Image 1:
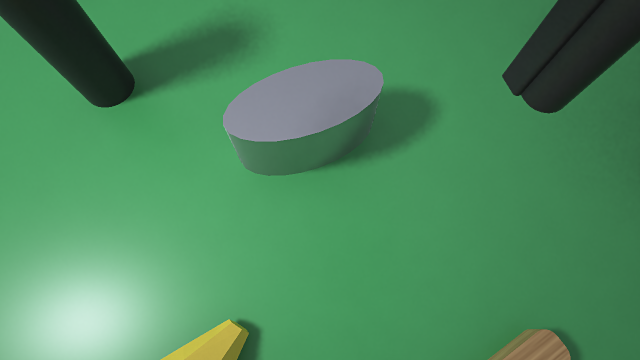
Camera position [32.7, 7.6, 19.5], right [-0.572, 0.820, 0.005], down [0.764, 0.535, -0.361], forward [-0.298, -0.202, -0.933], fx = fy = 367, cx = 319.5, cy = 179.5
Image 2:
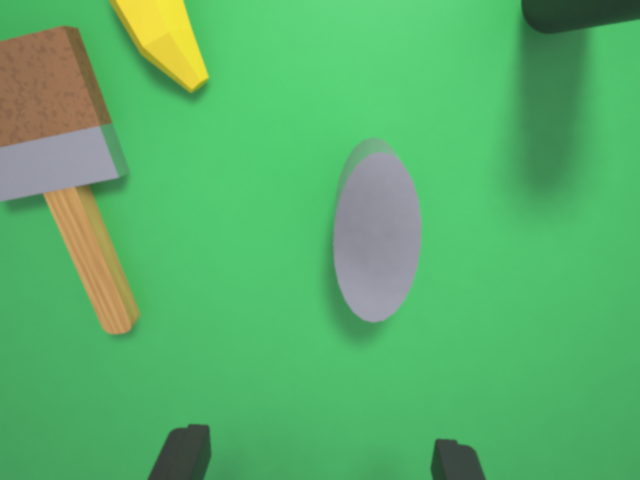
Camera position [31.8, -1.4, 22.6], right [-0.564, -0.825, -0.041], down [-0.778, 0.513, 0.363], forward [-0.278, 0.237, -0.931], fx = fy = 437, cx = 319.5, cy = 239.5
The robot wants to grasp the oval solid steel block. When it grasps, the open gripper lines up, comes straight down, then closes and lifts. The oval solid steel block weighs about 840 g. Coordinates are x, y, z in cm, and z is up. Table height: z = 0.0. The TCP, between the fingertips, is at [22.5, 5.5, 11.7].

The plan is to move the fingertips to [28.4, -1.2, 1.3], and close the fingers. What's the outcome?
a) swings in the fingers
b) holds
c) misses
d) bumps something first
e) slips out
e
